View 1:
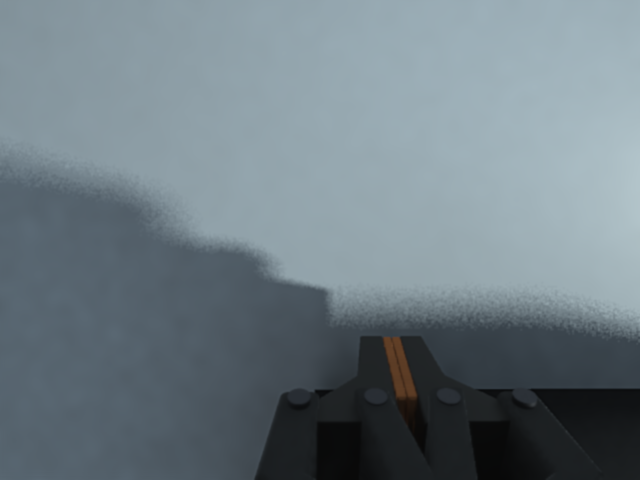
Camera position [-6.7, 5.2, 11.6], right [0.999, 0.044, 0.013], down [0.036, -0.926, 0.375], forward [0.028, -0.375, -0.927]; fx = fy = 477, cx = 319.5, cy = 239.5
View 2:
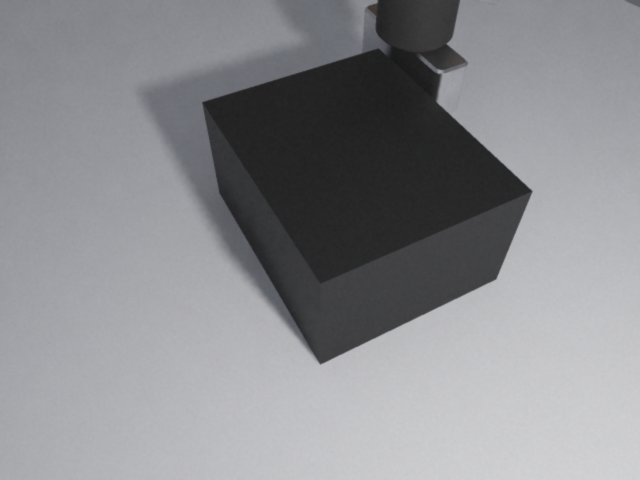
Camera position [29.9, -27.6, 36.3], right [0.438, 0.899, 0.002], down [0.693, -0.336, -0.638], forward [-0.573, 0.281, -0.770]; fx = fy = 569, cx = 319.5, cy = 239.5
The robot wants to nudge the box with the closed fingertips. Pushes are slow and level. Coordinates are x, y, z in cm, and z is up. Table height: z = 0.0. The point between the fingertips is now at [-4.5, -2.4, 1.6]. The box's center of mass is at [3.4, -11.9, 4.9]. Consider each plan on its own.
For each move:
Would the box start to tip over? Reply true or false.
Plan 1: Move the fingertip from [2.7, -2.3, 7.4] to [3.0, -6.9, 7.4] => false
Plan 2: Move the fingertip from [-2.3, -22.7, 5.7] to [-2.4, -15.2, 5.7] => false
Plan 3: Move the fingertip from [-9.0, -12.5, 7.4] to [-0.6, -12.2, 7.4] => false
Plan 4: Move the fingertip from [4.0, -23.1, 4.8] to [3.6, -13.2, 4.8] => false
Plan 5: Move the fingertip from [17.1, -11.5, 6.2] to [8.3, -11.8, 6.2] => false
